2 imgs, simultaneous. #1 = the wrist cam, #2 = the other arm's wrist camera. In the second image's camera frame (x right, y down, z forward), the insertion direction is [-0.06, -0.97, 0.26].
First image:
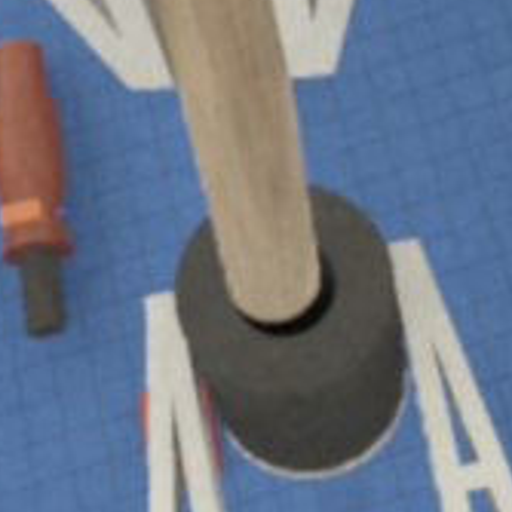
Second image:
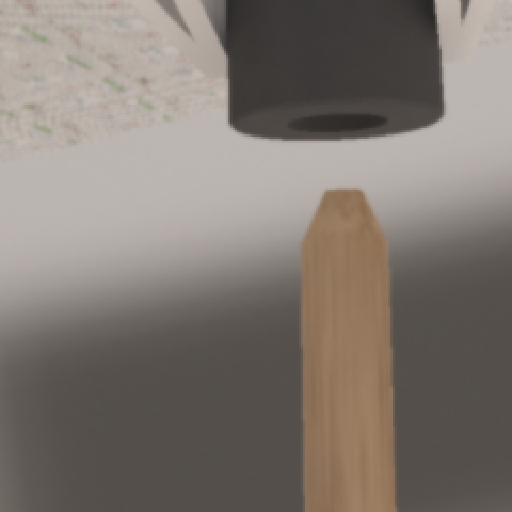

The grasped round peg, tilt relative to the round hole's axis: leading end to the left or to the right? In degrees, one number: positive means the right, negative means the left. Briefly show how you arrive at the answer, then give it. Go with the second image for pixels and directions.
Leading end at [343, 190]
30 mm back along its center line: [349, 482]
If it were straight, that would be at [356, 483]
The difference has a component of 6.6 px to the left
At about 9.77 px/mm, that's 6.6 / 9.77 = 0.7 mm
Its back end leans asin(0.7 / 30) = 1° that way, so its leading end points to the right
Answer: +1
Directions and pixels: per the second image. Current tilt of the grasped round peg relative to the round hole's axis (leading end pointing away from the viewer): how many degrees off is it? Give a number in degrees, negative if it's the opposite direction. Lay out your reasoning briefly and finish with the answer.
If it were straight, the grasped round peg would be seen about 83° from end-on
It's seen about 85° from end-on
Its back end leans 85 - 83 = 2° away from the viewer, so its leading end points toward the viewer
Answer: -2
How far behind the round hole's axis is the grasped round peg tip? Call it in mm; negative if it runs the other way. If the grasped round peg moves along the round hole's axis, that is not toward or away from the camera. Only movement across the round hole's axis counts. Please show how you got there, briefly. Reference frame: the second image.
The second image: leading end at [343, 190], round hole at [337, 123]
The first image: leading end at [277, 296], round hole at [283, 285]
Let g be the gap along the axis, d the offset away from the second image's camera, and s the offset to the right in the second image
s ≈ 0.3 mm
In the second image it looks 7.2 mm out along the axis: 0.98 g + 0.18 d = 7.2
In the first image it looks -0.8 mm out along the axis: 0.32 g + 0.94 d + 0.15 s = -0.8
Solving: g = 8.0 mm, d = -3.6 mm
Answer: -3.6
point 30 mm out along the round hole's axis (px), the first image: [256, 186]
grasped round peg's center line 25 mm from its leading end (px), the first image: [258, 200]
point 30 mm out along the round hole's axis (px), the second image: [349, 402]
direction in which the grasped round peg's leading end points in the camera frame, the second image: [-0.03, -0.98, 0.21]
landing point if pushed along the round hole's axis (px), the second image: [340, 117]
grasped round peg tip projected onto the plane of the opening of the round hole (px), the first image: [284, 319]
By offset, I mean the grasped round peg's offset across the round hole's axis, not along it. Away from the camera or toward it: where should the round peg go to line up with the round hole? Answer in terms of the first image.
Away from it
